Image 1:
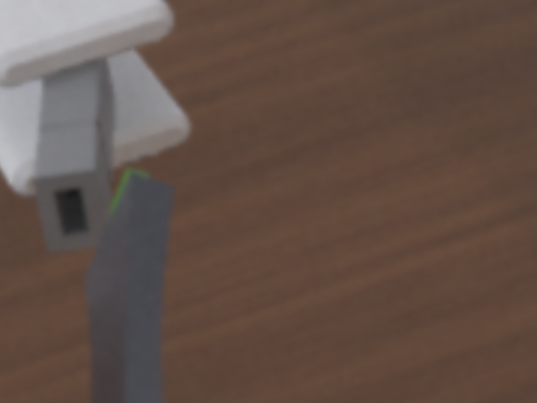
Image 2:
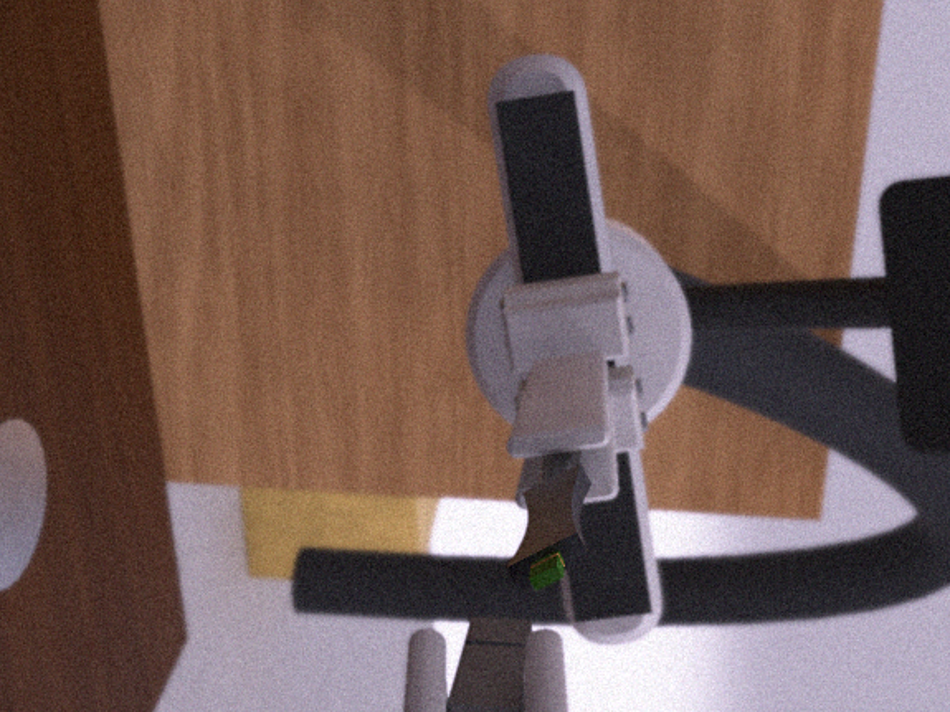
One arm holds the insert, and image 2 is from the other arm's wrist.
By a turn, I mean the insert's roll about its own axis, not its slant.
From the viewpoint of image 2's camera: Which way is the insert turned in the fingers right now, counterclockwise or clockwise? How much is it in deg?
19° counterclockwise

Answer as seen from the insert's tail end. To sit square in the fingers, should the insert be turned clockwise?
no

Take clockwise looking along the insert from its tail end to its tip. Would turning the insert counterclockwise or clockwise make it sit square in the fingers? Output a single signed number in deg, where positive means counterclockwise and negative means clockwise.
19

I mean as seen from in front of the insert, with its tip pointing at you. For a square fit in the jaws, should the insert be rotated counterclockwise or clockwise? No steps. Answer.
clockwise

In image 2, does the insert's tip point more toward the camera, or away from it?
toward
